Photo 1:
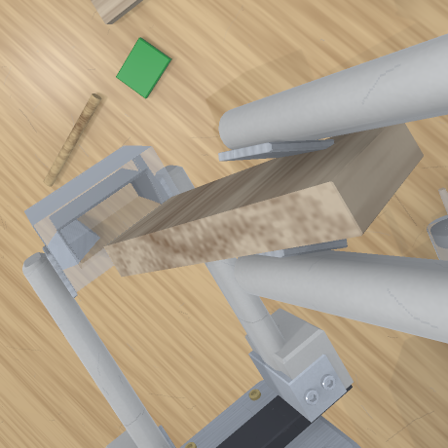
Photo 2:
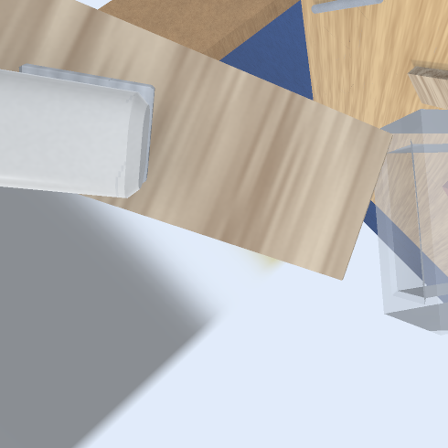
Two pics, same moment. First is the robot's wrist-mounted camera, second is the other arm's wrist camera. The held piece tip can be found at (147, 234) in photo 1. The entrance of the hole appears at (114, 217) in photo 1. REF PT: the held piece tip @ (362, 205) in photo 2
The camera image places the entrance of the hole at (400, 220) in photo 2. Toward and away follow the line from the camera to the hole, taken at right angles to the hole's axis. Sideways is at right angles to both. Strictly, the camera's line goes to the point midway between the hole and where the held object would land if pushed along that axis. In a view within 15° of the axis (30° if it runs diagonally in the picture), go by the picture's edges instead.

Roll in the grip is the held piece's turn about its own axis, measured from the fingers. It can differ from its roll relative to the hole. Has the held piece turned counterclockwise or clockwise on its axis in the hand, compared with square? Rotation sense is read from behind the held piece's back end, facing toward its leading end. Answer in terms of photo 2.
Counterclockwise

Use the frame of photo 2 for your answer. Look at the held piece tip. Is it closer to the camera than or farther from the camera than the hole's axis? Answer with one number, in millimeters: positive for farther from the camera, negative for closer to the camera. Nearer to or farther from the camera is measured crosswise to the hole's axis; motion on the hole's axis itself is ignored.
-6

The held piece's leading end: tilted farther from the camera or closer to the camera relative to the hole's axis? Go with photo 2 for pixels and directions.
Closer

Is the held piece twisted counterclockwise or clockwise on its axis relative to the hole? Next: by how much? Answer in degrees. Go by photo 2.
Clockwise, 5 deg

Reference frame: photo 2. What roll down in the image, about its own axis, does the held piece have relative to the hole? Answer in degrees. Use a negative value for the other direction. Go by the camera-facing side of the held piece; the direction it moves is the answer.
+5
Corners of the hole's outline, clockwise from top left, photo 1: (60, 231), (146, 172), (166, 205), (82, 264)
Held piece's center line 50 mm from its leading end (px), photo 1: (294, 192)
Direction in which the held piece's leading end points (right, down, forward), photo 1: [-0.51, 0.29, 0.81]
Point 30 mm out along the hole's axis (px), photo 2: (255, 233)
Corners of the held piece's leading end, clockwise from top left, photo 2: (379, 141), (393, 134), (343, 280), (332, 272)
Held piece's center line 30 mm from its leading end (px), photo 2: (204, 146)
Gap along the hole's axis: 11 mm
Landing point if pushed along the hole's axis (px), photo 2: (413, 202)
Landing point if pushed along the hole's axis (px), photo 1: (135, 227)

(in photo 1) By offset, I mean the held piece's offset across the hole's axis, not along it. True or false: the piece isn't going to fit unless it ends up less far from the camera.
True

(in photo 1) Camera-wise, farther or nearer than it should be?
Farther
